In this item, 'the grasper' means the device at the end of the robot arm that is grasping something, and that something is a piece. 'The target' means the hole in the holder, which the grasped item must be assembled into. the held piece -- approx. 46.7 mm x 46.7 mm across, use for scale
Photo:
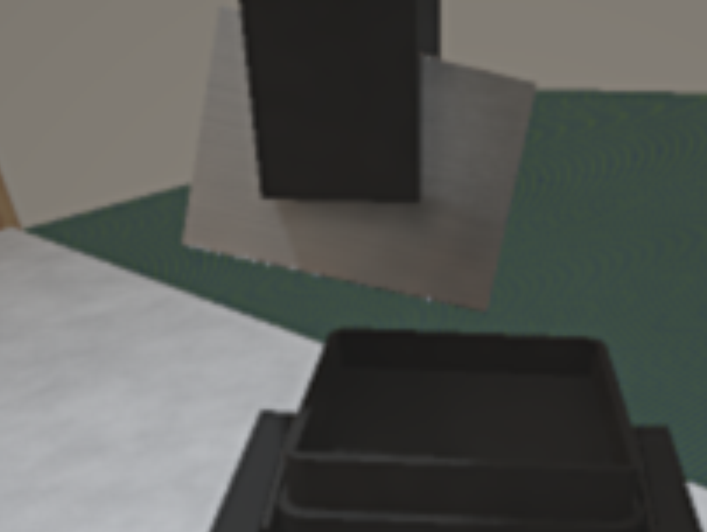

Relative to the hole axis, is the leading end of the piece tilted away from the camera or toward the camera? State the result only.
Toward
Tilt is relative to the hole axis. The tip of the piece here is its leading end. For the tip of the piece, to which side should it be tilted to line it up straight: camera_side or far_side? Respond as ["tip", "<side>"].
["tip", "far_side"]
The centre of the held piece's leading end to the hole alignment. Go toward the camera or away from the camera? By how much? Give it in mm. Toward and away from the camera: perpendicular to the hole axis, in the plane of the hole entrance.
Toward, 12.6 mm
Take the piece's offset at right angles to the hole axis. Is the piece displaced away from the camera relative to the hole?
Yes
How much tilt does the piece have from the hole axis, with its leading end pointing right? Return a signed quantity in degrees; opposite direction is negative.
-11
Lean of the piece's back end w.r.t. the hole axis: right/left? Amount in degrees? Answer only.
Right, 11°
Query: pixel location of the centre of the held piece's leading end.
[352, 282]
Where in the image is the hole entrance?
[465, 388]
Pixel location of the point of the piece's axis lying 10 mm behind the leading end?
[363, 225]
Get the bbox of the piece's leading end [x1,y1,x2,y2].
[182, 244, 486, 312]
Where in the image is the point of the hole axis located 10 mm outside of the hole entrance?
[467, 334]
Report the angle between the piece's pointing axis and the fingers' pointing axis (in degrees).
22°
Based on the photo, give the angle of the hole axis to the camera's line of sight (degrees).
66°
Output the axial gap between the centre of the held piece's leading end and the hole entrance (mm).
14.5 mm
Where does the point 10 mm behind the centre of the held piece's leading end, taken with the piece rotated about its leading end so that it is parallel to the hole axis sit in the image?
[350, 225]
